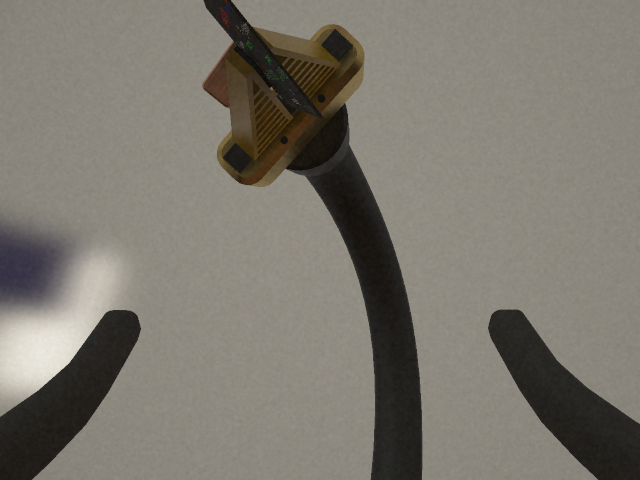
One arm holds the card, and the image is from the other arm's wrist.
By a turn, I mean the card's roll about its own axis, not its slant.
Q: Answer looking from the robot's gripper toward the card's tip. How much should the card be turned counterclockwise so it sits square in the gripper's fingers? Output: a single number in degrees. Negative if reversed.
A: -6
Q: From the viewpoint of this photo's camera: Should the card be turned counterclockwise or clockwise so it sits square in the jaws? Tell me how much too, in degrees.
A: counterclockwise, 6°
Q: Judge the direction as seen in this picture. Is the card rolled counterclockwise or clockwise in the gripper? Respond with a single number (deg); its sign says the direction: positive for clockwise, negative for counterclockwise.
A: 6
